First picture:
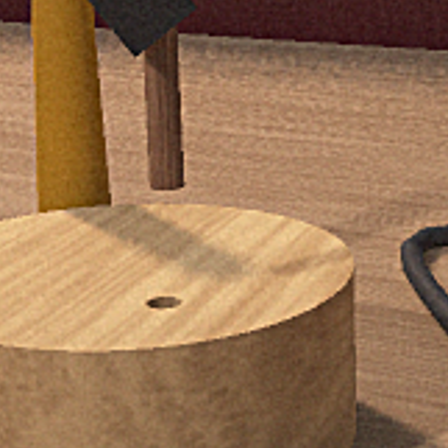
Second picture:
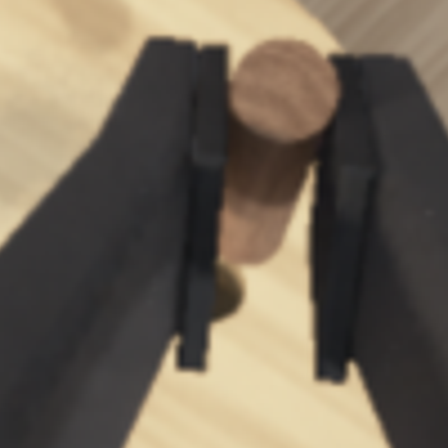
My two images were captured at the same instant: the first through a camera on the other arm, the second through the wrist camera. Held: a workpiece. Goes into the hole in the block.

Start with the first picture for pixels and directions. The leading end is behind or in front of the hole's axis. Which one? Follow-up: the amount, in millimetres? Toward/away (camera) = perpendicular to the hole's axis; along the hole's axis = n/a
in front, 2.2 mm
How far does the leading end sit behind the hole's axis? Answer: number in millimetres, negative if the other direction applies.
-2.2
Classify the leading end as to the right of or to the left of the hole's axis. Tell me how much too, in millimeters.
right, 1.7 mm
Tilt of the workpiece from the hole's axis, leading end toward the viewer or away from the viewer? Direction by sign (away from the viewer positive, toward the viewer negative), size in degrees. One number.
0.0
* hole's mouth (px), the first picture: (164, 302)
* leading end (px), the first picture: (167, 186)
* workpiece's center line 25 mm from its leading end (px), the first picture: (160, 59)
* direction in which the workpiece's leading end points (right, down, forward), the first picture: [0.05, 0.99, 0.12]
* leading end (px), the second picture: (247, 230)
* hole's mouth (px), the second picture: (211, 287)
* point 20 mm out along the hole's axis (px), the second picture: (217, 253)
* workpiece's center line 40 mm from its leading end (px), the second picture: (277, 118)
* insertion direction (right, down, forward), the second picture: [0.06, 0.26, 0.97]
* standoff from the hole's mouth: 24.6 mm
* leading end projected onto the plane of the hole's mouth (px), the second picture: (235, 274)
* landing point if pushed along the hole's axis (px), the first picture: (172, 305)
